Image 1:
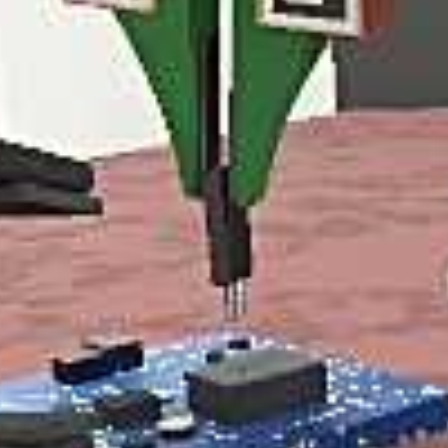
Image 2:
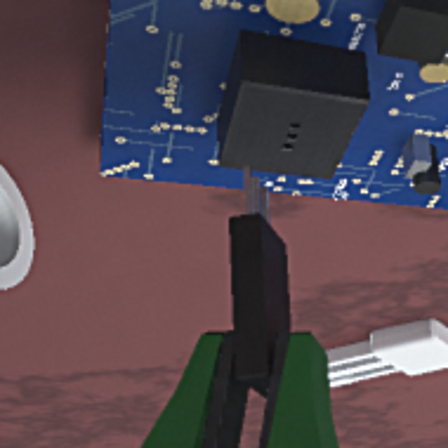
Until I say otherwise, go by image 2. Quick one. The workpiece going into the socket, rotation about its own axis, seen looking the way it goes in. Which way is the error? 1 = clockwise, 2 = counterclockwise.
2
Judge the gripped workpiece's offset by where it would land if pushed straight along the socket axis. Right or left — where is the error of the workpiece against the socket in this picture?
Left
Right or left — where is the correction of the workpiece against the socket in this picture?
Right
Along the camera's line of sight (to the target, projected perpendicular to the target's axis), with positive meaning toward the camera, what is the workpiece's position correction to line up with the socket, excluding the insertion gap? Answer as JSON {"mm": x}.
{"mm": -8}
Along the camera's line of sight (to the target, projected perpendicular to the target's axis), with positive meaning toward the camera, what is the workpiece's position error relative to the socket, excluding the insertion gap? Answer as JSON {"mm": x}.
{"mm": 8}
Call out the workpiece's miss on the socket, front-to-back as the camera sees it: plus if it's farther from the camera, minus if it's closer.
-8 mm
